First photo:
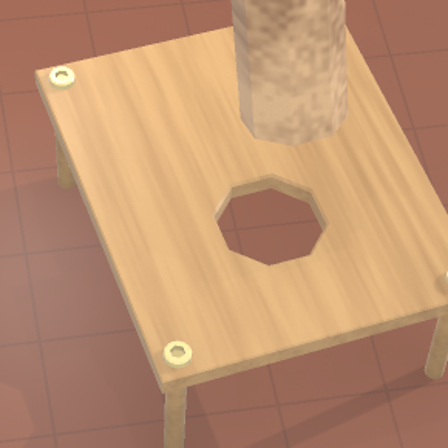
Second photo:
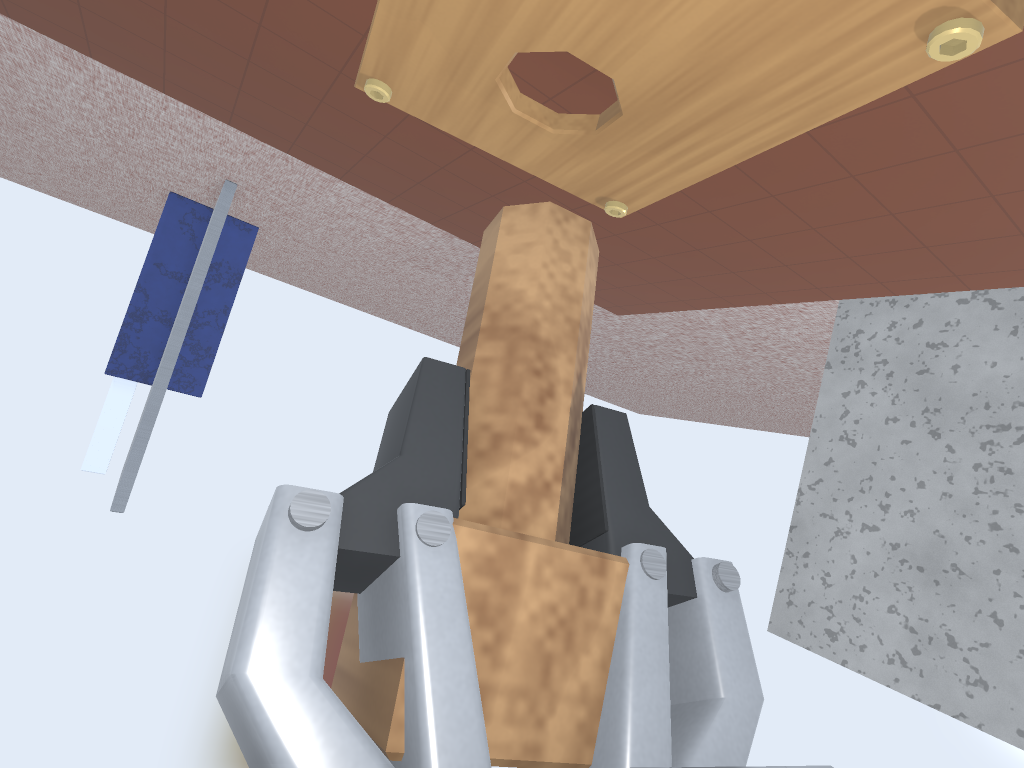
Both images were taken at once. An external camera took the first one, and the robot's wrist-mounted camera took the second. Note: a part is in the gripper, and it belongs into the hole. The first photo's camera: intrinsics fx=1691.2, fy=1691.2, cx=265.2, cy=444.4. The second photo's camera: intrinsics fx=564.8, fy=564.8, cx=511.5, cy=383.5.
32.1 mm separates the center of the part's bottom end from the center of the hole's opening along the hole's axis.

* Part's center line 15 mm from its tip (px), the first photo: x=291, y=57
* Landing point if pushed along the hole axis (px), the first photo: x=283, y=207
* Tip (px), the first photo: x=294, y=116
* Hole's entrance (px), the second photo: x=559, y=97
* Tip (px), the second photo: x=541, y=241
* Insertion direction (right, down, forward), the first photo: [-0.07, 0.52, 0.85]
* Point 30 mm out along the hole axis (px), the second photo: x=521, y=227
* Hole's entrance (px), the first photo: x=270, y=219
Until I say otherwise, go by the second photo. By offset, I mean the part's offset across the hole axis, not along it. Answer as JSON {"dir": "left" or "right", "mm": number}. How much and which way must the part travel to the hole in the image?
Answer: {"dir": "left", "mm": 4.8}
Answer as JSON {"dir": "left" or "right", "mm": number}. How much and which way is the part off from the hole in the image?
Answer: {"dir": "right", "mm": 4.8}
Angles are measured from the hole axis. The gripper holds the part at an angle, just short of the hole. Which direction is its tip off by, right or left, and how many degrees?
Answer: Left, 5 degrees
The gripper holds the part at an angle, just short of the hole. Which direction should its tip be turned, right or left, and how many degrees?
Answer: Right, 5 degrees
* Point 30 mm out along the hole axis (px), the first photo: x=280, y=135
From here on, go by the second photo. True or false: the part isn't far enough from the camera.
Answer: True
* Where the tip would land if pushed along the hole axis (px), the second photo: x=581, y=101
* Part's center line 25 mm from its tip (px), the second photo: x=525, y=348
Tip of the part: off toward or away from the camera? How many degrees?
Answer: Away, 17°
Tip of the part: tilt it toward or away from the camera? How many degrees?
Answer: Toward, 17°
